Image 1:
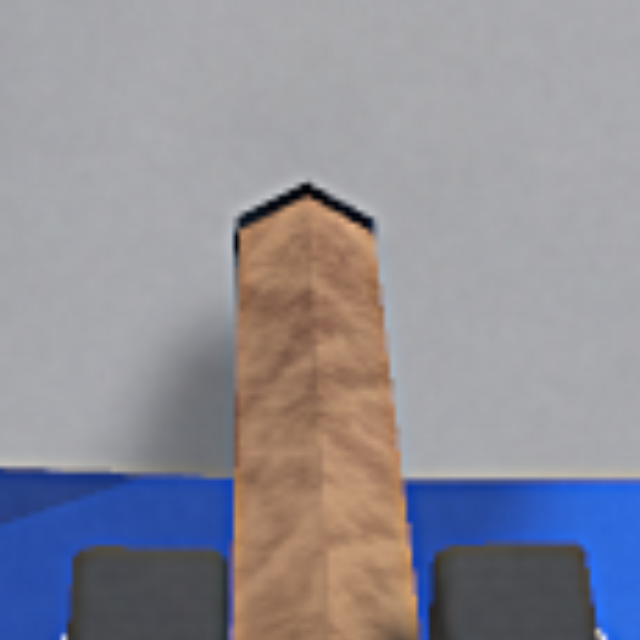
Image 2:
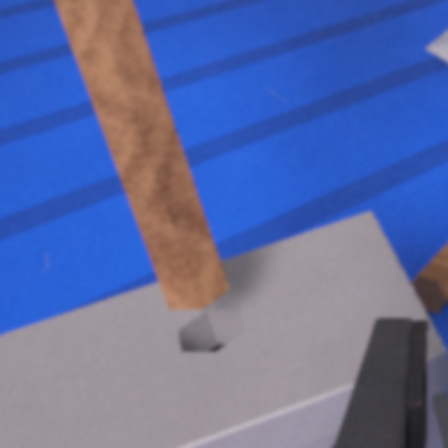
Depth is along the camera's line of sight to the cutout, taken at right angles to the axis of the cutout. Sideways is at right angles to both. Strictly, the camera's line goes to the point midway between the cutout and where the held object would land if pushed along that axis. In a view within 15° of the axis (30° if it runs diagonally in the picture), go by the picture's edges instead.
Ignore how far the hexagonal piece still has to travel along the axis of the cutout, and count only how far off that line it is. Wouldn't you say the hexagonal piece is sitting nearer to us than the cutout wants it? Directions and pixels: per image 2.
Yes
